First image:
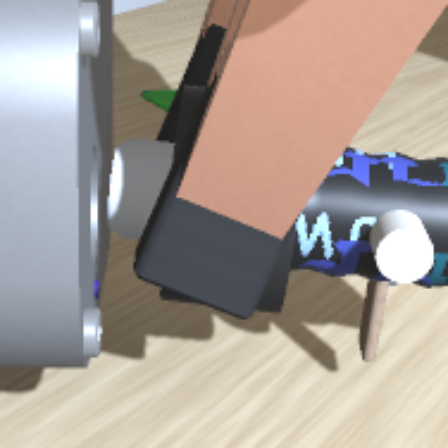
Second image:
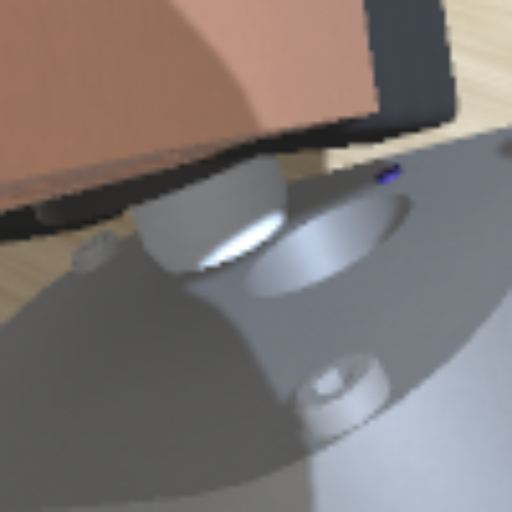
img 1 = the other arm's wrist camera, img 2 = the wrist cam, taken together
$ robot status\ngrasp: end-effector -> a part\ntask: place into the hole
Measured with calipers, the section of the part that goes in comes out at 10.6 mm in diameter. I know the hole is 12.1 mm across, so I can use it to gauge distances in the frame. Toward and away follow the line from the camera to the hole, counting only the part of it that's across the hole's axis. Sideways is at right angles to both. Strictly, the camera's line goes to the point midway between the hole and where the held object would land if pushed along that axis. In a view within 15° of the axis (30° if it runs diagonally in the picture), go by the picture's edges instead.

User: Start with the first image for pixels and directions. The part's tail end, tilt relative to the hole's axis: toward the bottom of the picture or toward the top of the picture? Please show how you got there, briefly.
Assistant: Tip at (113, 186)
30 mm back along its center line: (394, 218)
If it were straight, that would be at (394, 191)
The difference has a component of 27.0 px toward the bottom of the picture
At about 9.43 px/mm, that's 27.0 / 9.43 = 2.9 mm
Its tail end leans asin(2.9 / 30) = 6° that way, so its tip points toward the top of the picture
So: Down
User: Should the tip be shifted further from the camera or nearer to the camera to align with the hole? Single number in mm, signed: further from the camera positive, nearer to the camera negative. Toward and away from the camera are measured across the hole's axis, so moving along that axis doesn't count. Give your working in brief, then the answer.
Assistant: The first image: tip at (113, 186), hole at (94, 205)
The second image: tip at (224, 241), hole at (326, 242)
Let g be the gap along the axis, d the offset away from the first image's camera, and s the offset downward in the first image
s ≈ -2.0 mm
In the first image it looks 2.0 mm out along the axis: 1.0 g + 0.07 d = 2.0
In the second image it looks -6.4 mm across the axis (right is positive): -0.54 d + 0.84 s = -6.4
Solving: g = 1.4 mm, d = 8.7 mm
So: -8.7
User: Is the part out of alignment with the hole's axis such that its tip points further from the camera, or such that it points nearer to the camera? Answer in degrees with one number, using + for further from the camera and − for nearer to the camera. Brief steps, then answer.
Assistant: If it were straight, the part would be seen about 87° from end-on
It's seen about 85° from end-on
Its tail end leans 87 - 85 = 2° nearer to the camera, so its tip points further from the camera
So: +2
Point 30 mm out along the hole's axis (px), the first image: (396, 210)
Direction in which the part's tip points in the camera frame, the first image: [-0.99, -0.11, 0.04]
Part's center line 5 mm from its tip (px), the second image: (199, 168)
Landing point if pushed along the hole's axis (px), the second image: (233, 261)
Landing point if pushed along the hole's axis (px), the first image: (100, 186)
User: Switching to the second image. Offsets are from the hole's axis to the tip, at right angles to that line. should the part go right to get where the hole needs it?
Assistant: yes
